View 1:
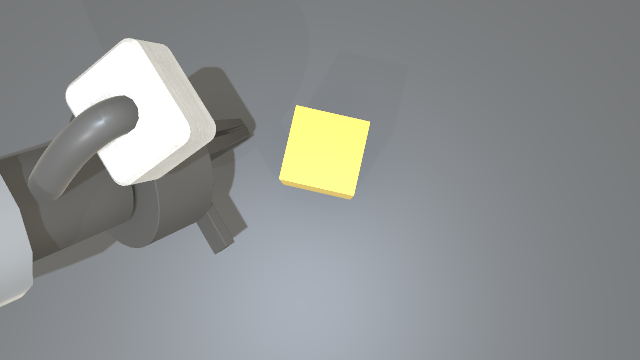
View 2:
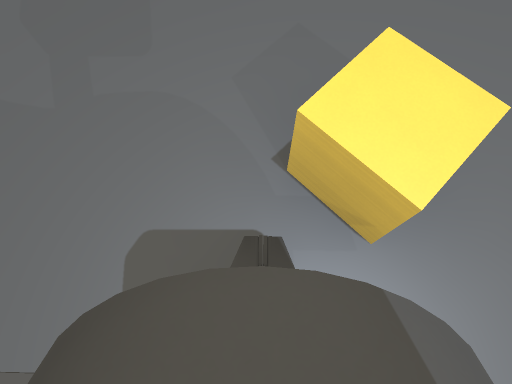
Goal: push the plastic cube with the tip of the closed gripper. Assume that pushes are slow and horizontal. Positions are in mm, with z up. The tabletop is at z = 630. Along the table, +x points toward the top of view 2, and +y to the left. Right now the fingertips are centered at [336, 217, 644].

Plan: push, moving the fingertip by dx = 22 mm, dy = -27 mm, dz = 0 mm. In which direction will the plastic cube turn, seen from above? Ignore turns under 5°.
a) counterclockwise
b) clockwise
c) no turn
c
